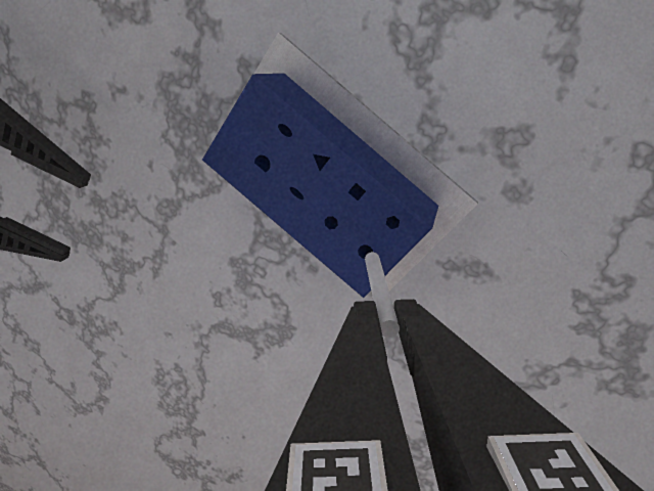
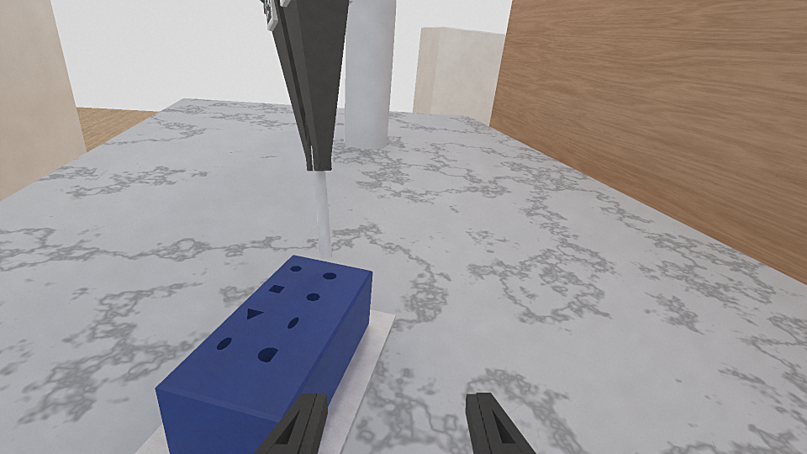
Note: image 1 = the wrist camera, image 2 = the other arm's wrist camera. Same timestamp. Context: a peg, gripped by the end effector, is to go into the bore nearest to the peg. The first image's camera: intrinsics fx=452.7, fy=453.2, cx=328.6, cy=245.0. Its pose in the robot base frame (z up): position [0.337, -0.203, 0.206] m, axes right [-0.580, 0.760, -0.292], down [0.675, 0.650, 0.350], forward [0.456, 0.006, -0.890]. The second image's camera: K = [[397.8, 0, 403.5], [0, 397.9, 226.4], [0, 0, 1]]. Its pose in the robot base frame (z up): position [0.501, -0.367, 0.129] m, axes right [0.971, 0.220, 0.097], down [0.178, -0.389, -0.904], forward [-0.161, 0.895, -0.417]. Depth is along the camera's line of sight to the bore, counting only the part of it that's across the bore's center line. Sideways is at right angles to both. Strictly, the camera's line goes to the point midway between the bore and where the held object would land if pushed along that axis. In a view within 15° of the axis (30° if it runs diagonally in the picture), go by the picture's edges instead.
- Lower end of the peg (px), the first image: (372, 258)
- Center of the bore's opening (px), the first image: (365, 252)
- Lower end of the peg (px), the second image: (326, 257)
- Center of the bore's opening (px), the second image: (329, 275)
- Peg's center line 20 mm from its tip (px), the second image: (323, 222)
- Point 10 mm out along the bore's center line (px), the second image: (330, 260)
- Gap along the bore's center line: 0.0092 m
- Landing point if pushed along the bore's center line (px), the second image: (325, 271)
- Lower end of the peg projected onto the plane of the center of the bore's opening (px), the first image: (376, 251)
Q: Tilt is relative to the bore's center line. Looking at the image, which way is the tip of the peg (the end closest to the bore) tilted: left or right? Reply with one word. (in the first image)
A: left
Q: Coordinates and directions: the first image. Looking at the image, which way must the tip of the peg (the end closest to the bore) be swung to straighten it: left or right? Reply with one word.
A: right
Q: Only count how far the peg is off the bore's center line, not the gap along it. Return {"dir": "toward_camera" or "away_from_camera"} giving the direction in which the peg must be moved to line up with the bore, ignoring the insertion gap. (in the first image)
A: {"dir": "away_from_camera"}
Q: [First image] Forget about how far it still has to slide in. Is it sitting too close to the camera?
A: Yes
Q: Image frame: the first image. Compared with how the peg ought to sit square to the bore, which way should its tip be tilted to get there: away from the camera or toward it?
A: Toward it
